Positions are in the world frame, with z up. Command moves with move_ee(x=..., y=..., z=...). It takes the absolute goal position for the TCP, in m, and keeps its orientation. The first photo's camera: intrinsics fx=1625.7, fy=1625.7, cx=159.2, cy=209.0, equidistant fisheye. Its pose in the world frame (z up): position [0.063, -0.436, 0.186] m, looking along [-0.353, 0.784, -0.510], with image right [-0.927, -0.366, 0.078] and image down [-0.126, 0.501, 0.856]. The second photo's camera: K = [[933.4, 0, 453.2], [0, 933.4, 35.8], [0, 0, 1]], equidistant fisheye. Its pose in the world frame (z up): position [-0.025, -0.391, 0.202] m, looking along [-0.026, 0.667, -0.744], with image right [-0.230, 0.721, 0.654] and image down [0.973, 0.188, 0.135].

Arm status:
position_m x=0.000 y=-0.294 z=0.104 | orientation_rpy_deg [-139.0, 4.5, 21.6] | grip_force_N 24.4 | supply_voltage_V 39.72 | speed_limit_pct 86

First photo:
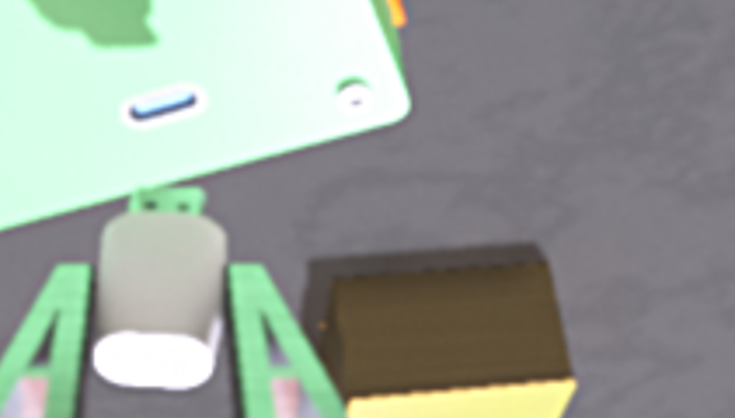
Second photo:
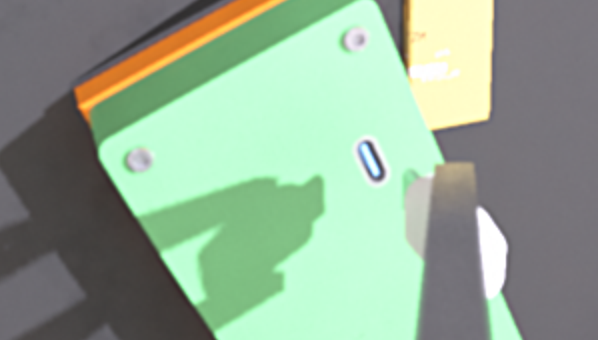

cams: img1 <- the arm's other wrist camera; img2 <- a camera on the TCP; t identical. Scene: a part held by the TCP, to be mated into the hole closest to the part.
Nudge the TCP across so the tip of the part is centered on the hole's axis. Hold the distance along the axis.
move_ee(x=0.001, y=-0.294, z=0.104)
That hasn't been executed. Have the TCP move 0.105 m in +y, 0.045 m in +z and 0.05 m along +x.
move_ee(x=0.050, y=-0.189, z=0.149)
